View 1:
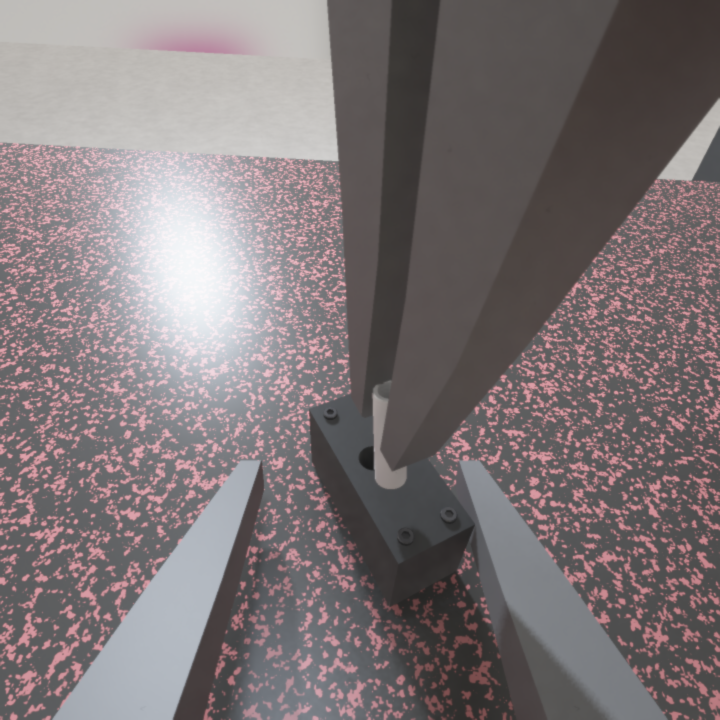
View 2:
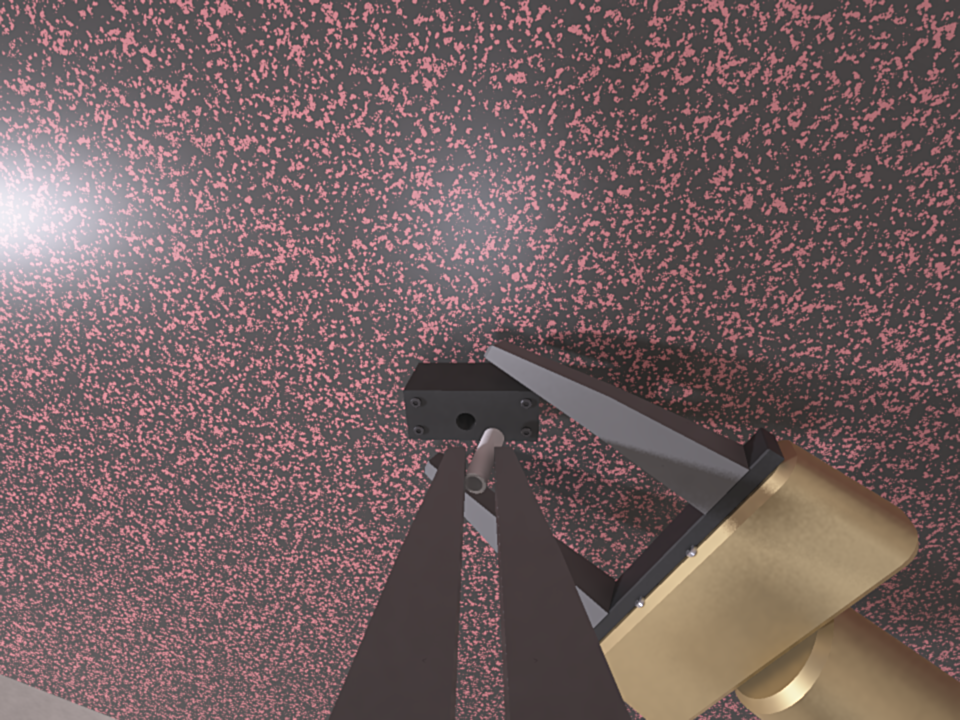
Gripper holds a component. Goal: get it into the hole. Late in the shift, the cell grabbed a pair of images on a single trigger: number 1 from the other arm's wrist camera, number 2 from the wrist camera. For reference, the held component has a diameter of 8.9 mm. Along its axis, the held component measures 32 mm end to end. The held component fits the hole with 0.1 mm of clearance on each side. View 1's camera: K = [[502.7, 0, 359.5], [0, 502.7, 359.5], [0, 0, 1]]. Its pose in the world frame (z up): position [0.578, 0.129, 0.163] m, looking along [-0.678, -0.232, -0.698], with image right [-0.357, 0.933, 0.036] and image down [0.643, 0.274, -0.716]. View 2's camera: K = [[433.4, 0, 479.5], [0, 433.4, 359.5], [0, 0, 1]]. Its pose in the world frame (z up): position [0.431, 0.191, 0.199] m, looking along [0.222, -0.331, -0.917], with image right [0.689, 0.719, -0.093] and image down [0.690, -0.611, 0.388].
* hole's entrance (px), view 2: (465, 421)
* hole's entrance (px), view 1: (373, 458)
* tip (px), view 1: (390, 476)
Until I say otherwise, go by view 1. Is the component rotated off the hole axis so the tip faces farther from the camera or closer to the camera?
closer
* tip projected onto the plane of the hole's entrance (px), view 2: (495, 425)
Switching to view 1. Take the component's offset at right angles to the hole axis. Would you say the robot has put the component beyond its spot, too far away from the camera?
No
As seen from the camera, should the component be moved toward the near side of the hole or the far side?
far
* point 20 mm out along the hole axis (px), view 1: (376, 417)
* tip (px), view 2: (493, 437)
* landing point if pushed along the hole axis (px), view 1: (388, 494)
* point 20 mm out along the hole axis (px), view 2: (459, 447)
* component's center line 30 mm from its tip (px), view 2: (475, 481)
